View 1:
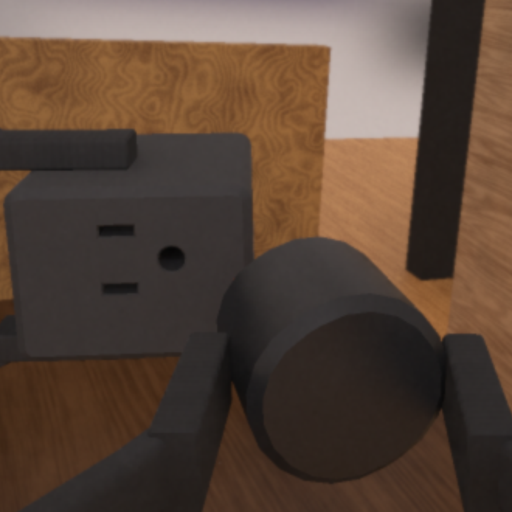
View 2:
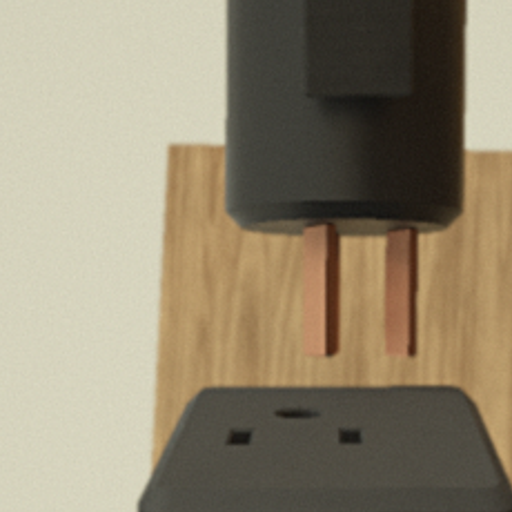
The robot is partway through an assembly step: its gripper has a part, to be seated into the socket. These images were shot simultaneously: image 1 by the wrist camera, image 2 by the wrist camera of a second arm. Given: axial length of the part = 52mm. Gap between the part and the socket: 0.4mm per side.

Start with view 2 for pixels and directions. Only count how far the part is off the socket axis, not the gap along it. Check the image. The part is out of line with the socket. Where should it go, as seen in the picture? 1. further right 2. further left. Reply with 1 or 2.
2
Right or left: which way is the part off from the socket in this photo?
It's off to the right.
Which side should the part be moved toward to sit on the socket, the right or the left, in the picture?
left
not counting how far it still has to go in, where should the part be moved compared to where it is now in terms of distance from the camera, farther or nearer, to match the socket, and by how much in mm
nearer, 29 mm
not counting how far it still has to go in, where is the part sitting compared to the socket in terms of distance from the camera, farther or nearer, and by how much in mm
farther, 29 mm
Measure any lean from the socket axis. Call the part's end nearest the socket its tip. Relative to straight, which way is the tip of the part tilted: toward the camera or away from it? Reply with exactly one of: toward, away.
toward
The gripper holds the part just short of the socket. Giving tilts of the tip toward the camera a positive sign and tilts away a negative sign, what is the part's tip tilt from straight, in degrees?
+11°
